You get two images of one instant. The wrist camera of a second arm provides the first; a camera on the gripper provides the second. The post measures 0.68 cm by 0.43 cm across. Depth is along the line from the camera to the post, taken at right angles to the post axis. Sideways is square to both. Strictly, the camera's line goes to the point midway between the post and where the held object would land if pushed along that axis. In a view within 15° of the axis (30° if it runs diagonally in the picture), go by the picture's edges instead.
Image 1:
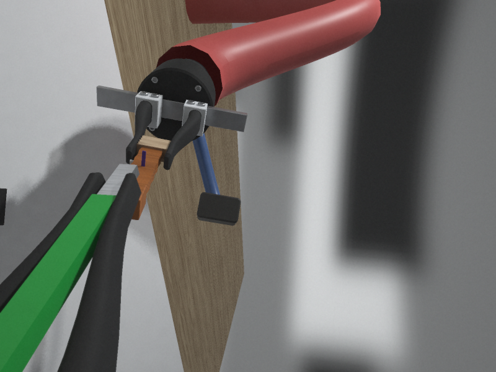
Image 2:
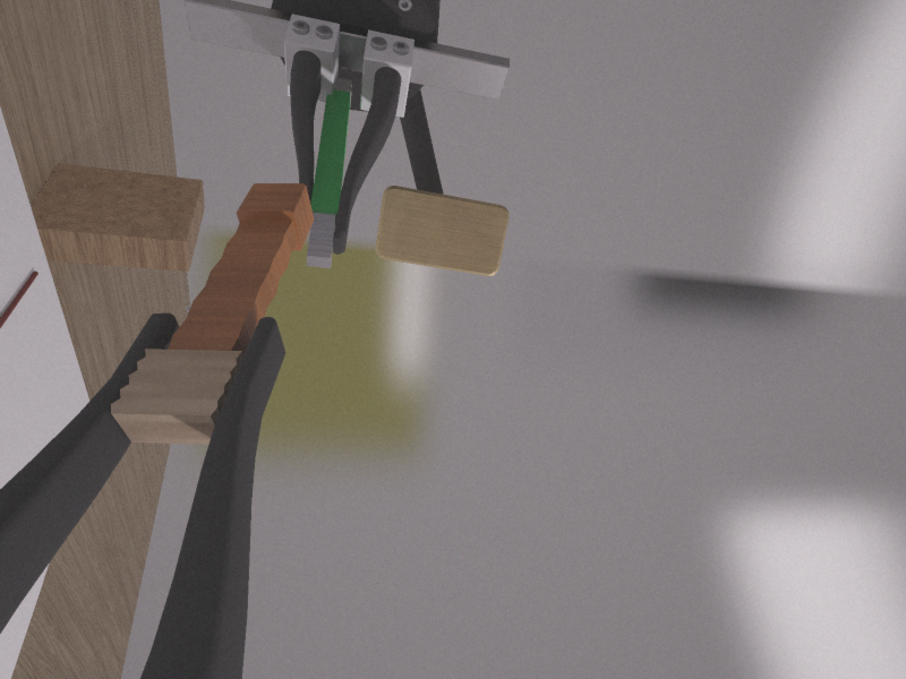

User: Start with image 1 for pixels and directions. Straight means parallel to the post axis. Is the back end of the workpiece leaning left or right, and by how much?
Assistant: Left, 2°
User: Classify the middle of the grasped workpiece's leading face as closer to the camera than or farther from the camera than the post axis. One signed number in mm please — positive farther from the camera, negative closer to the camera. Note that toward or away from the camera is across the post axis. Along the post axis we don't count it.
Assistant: 23.0
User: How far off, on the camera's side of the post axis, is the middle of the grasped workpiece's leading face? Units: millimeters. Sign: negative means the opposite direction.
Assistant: -23.0
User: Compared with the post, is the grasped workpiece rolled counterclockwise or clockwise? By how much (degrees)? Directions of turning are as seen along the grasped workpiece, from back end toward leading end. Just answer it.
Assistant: Counterclockwise, 13°
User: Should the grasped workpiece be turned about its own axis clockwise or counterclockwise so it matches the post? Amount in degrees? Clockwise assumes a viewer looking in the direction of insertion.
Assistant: Clockwise, 13°
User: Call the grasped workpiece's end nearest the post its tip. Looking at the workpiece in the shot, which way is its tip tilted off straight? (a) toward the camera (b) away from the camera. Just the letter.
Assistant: a
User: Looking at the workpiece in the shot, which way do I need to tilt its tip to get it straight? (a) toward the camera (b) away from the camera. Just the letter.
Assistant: b
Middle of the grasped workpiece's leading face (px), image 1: [123, 208]
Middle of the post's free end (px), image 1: [129, 169]
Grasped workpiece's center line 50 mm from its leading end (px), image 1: [149, 158]
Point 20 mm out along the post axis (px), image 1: [147, 143]
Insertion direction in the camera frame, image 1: [-0.09, 0.60, -0.79]
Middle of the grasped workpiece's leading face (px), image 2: [284, 202]
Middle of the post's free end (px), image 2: [318, 261]
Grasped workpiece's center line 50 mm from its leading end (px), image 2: [215, 339]
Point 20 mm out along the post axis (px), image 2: [312, 315]
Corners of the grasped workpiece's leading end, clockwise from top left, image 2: [252, 182], [305, 182], [314, 221], [263, 220]
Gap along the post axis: 1.9 mm
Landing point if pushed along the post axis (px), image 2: [285, 197]
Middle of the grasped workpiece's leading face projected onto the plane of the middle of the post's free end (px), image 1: [121, 211]
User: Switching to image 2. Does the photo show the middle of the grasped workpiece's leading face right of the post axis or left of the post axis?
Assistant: Left
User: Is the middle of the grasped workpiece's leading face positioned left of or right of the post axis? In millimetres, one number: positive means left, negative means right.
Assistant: 11.2
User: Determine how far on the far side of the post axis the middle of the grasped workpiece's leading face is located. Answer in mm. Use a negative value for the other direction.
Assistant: -21.0
